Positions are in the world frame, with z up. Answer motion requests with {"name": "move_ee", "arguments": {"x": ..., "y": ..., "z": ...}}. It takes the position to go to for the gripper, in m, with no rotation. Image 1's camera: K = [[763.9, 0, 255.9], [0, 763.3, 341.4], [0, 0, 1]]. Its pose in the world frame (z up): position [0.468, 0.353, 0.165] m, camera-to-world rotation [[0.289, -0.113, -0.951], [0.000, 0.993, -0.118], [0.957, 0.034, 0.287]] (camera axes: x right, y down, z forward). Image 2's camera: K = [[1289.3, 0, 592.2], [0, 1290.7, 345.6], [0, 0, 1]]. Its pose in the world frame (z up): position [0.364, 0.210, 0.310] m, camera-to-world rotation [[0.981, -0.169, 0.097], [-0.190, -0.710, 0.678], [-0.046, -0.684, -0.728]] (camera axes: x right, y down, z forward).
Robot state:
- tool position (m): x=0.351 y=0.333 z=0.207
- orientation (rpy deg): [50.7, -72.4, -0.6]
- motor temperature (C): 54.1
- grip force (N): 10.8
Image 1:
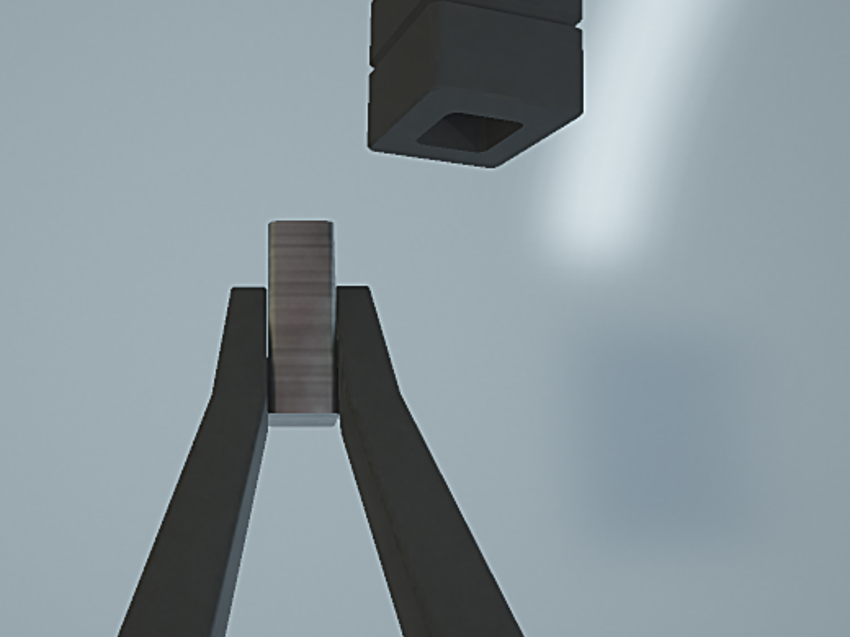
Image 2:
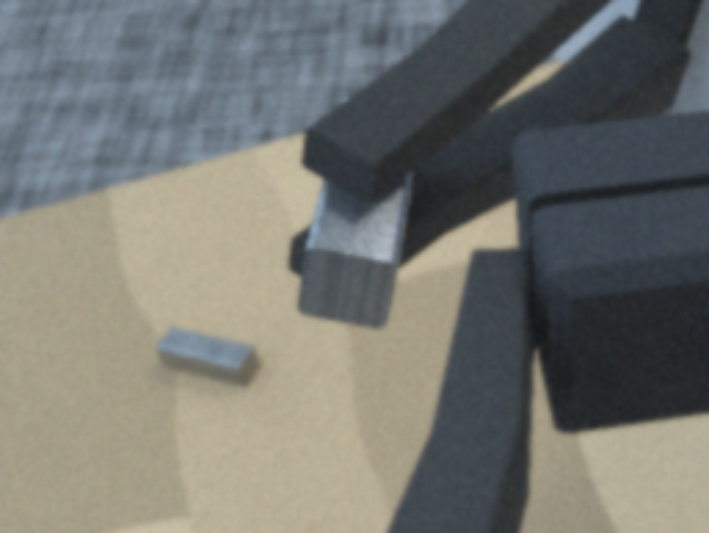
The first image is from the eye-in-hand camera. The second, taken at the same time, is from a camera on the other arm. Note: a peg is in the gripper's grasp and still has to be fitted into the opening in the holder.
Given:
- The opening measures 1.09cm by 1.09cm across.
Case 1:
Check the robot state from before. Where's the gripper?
x=0.351 y=0.333 z=0.207
